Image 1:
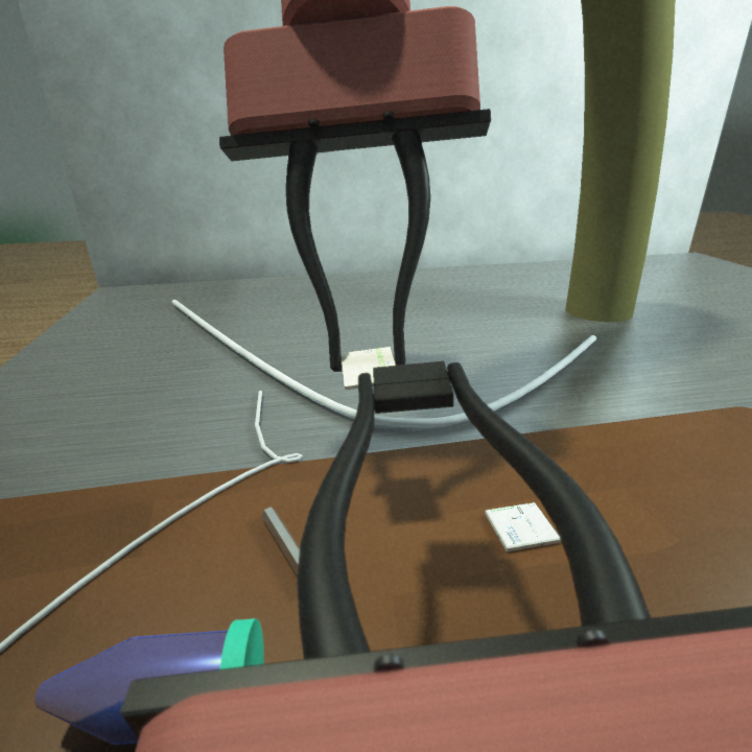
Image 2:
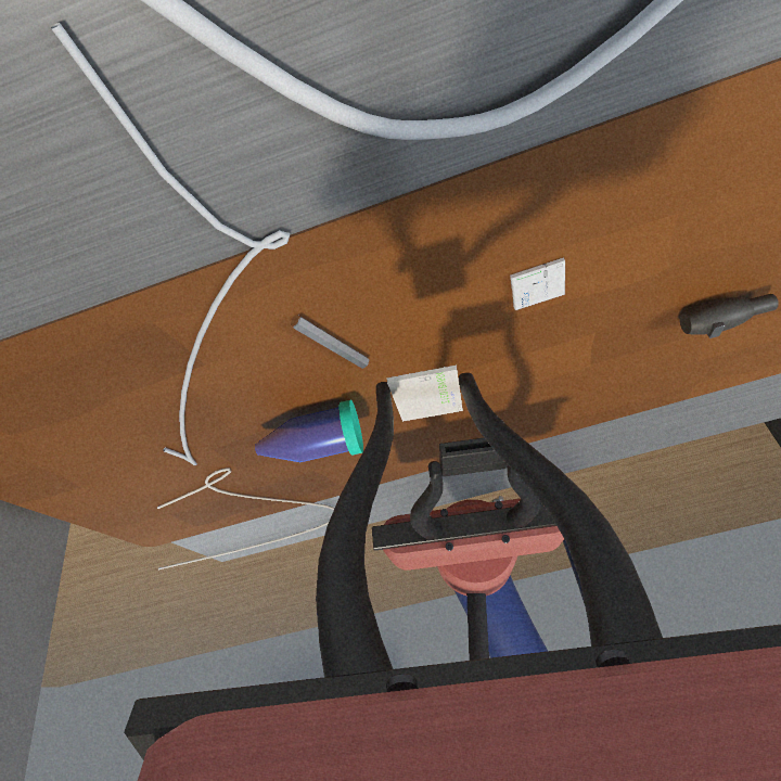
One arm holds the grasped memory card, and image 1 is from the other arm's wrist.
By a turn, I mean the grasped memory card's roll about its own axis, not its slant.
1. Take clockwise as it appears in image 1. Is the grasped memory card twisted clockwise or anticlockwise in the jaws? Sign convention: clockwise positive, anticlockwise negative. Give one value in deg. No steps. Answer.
0
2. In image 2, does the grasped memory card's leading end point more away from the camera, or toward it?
away
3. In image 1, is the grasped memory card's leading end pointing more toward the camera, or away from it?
toward
